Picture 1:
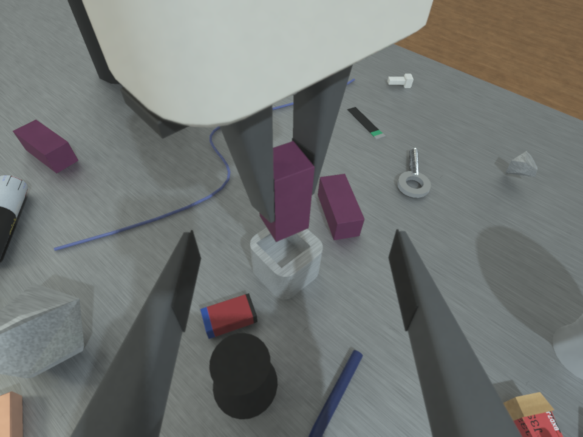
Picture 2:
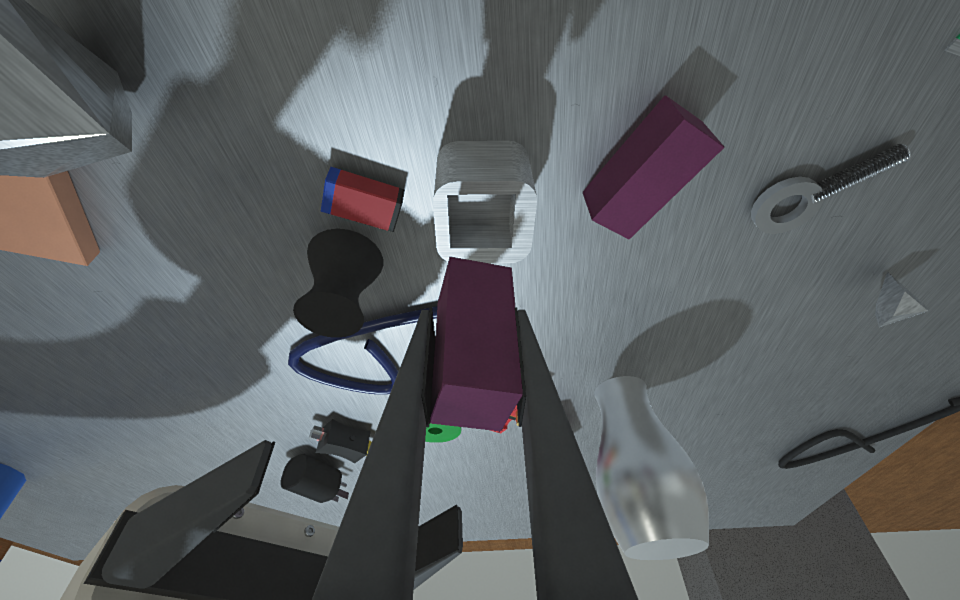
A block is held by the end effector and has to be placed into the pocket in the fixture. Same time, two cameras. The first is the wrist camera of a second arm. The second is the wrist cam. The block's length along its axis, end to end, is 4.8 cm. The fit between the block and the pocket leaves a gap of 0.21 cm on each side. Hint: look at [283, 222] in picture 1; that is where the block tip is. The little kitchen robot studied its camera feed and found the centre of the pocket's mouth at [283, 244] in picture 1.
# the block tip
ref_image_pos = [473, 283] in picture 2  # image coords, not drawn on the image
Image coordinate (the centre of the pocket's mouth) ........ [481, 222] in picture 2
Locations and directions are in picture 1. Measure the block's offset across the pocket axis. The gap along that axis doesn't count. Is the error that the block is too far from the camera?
No
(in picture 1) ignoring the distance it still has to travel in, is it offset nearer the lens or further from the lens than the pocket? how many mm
nearer the lens, 5 mm
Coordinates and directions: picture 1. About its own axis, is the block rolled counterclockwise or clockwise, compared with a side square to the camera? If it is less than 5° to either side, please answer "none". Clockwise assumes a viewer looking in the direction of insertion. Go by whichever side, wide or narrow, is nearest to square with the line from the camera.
Counterclockwise
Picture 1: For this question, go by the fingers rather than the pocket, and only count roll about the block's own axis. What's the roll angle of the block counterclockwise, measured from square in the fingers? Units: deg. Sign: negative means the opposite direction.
-14
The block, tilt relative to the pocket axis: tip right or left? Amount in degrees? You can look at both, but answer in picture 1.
Right, 1°
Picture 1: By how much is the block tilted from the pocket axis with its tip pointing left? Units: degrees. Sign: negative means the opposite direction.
-1
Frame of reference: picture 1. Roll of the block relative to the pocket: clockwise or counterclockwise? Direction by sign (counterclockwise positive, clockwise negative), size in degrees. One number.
-14
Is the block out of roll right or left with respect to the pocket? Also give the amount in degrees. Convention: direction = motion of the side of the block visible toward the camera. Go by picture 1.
Left, 14°
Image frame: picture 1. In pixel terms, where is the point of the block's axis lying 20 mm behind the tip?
[284, 199]
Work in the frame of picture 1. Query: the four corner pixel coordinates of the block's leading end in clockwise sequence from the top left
[259, 216], [291, 203], [308, 228], [275, 242]
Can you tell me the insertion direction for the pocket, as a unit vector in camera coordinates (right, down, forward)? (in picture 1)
[-0.04, 0.61, 0.79]
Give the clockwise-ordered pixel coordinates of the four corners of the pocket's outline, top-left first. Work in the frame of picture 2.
[447, 194], [516, 194], [511, 247], [450, 248]
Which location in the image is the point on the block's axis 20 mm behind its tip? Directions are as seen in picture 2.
[473, 328]
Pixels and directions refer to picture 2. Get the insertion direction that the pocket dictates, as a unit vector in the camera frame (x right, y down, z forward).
[-0.01, -0.72, 0.69]
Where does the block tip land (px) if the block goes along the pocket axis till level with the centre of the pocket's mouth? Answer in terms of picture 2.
[472, 230]
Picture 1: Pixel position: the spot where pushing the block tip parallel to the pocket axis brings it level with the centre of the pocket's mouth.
[283, 251]
